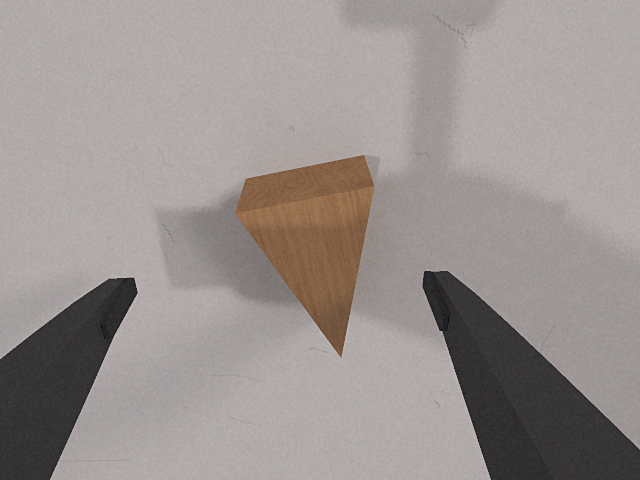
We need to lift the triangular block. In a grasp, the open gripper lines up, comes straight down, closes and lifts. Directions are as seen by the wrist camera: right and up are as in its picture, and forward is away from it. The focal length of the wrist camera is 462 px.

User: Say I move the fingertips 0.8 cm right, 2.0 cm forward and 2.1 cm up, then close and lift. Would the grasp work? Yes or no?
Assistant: Yes

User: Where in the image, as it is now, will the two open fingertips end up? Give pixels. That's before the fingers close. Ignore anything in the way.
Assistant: [182, 221] and [433, 216]
